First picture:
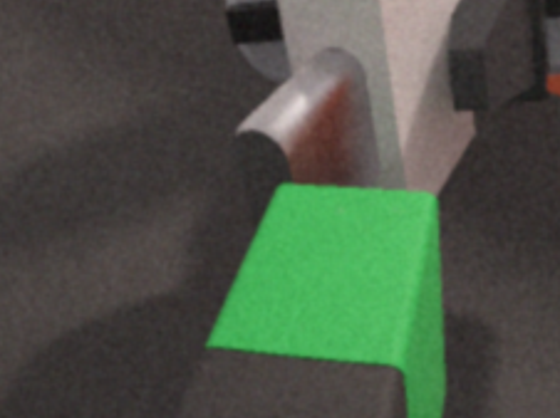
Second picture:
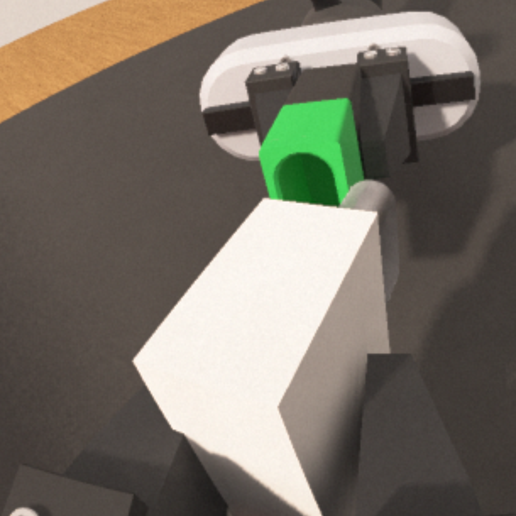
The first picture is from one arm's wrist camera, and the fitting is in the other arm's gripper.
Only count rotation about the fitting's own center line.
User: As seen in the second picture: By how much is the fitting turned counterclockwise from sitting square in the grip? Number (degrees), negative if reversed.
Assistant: +2
